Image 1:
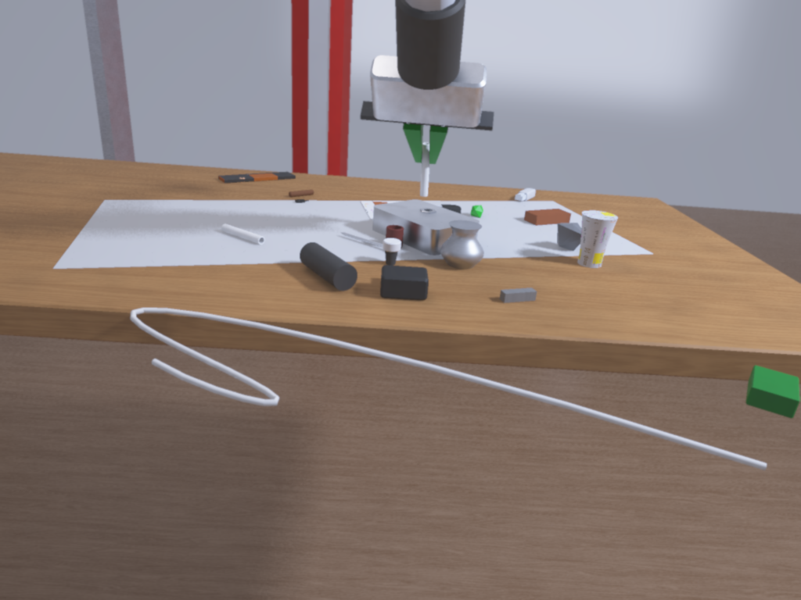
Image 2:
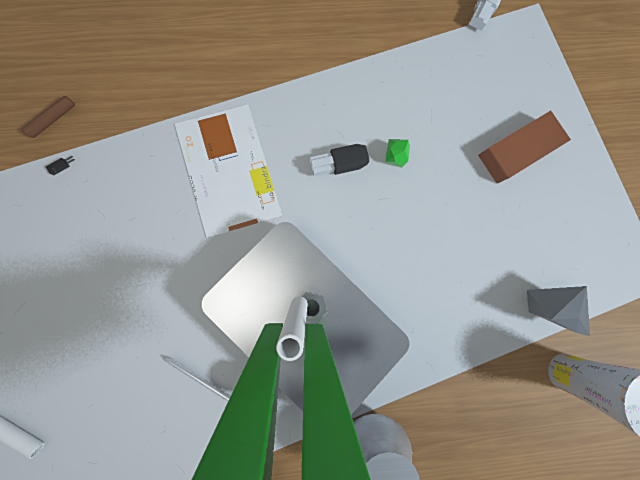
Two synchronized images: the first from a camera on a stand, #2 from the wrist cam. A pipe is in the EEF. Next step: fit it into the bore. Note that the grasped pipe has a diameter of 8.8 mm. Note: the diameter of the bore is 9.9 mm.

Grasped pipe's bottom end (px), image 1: x=423, y=195
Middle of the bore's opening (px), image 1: x=428, y=209
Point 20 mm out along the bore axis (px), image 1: x=429, y=192
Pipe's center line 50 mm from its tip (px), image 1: x=426, y=152
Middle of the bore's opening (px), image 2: x=311, y=308
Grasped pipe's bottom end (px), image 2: x=299, y=304
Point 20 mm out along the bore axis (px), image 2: x=311, y=313
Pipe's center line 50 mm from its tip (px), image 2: x=291, y=337
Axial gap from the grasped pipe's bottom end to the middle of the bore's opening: 16 mm
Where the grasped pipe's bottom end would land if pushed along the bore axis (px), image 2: x=299, y=301
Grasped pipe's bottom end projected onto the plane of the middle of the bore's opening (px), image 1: x=422, y=208
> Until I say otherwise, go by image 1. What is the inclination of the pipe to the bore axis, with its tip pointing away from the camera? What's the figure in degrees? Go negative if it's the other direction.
7
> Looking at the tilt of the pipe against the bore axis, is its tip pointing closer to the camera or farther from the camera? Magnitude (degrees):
Farther, 7°
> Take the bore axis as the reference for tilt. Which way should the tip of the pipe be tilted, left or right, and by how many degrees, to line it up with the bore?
Left, 2 degrees
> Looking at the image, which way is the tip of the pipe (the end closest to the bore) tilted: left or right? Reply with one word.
right
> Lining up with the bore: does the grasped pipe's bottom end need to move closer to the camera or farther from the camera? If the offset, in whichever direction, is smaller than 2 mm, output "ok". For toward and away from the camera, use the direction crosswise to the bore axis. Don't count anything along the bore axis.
Closer
